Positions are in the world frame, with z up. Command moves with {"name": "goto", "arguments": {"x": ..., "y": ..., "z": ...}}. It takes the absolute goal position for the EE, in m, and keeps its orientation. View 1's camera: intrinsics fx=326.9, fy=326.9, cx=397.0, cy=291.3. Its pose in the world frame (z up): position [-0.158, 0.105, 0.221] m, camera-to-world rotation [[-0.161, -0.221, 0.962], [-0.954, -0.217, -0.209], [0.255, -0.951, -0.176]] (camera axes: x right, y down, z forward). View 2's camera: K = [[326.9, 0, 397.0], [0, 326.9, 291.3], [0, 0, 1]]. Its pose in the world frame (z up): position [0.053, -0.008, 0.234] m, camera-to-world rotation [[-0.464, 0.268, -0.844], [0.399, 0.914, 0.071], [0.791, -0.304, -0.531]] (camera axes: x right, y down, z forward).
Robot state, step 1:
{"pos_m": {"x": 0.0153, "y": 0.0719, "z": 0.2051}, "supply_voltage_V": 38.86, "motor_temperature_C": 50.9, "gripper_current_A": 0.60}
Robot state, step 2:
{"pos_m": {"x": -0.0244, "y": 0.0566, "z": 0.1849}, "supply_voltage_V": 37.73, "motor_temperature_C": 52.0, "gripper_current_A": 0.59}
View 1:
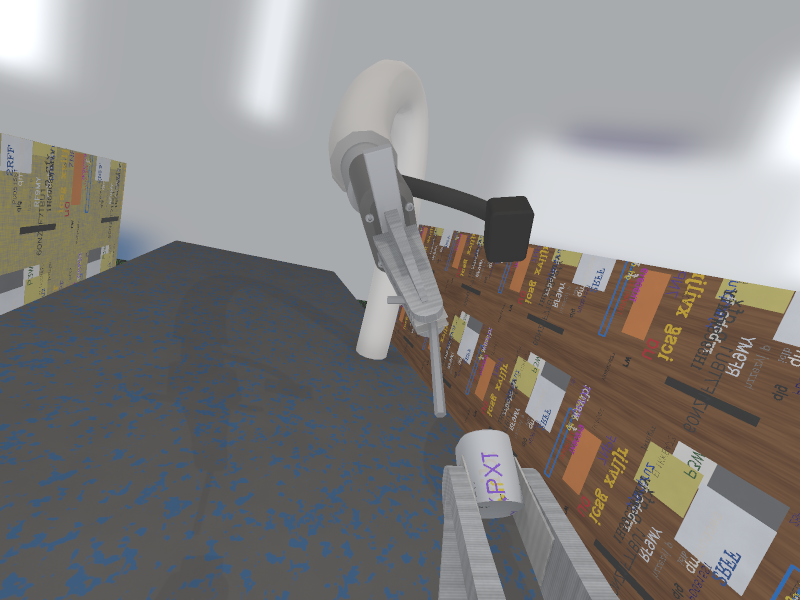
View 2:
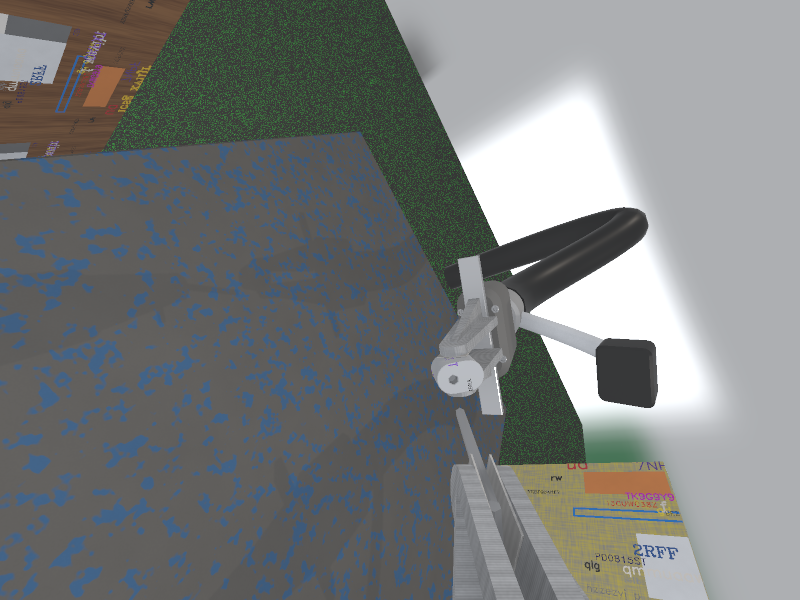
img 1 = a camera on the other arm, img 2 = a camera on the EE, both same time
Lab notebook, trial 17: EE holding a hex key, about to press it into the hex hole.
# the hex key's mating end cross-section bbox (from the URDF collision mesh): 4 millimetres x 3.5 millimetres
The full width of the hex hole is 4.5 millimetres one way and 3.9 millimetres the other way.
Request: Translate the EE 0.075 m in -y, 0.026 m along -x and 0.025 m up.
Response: {"name": "goto", "arguments": {"x": -0.0504, "y": -0.0184, "z": 0.2099}}
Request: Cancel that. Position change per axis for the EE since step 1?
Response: {"x": -0.0397, "y": -0.0153, "z": -0.0202}
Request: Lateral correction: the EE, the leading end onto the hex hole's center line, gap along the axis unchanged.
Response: {"name": "goto", "arguments": {"x": -0.0265, "y": 0.0469, "z": 0.1880}}
